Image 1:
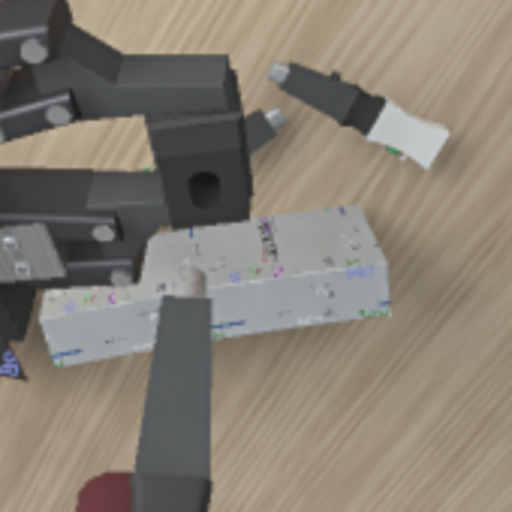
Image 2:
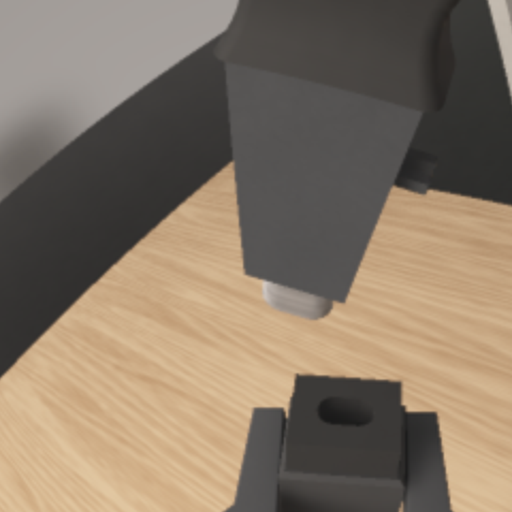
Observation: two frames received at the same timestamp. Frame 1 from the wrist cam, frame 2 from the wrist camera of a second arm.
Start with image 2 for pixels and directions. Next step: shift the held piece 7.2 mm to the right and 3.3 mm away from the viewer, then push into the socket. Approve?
No. Swing the held piece's tail end 7.0 degrees to the left and 9.3 degrees away from the viewer, pivoting on its leading end. Turn it 9.9 degrees anticlockwise, as seen from its tail end. Then make that move, and push it straight in.
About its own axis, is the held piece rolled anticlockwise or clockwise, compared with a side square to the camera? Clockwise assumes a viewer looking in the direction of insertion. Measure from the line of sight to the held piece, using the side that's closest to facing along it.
Clockwise
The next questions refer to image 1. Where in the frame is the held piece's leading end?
[189, 282]
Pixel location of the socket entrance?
[205, 190]
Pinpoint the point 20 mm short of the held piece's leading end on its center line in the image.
[179, 391]
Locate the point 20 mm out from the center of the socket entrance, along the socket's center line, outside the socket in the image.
[213, 266]
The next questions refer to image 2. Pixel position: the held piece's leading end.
[297, 299]
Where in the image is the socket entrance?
[346, 411]
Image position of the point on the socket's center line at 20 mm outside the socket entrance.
[349, 329]
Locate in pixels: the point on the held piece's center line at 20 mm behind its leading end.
[315, 190]
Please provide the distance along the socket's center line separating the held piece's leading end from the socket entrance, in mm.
29.3
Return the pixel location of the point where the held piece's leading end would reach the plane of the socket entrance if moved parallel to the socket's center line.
[303, 427]
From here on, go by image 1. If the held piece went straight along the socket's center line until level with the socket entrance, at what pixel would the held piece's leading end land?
[178, 166]
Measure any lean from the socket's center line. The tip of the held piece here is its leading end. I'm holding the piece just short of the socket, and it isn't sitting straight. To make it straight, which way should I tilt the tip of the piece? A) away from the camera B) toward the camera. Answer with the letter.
A
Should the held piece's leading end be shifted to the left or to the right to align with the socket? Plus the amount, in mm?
4.3 mm right
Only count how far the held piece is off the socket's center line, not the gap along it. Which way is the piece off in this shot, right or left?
It's off to the left.
